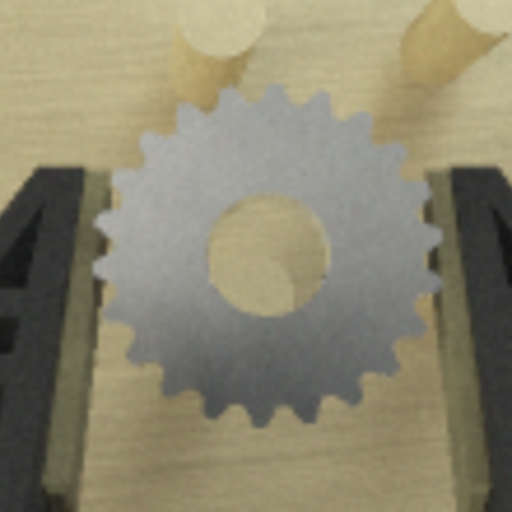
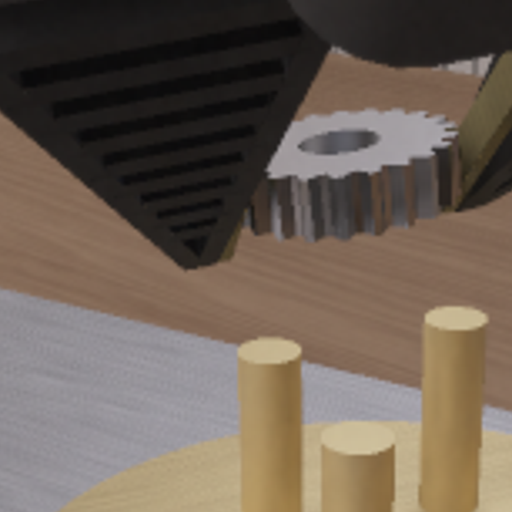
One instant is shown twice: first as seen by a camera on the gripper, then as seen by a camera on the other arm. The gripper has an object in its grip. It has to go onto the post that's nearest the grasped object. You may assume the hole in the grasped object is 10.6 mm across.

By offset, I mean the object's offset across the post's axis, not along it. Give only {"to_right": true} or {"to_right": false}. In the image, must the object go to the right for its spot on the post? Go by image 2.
{"to_right": true}
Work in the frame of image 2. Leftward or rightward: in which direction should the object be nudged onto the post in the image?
Rightward
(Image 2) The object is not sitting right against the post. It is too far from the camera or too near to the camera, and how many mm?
Too far from the camera, by 2 mm.
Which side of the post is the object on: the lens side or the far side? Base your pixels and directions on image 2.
the far side
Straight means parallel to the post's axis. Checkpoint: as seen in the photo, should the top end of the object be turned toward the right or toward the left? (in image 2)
right
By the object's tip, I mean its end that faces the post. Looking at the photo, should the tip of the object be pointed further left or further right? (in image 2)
It should be pointed further left.
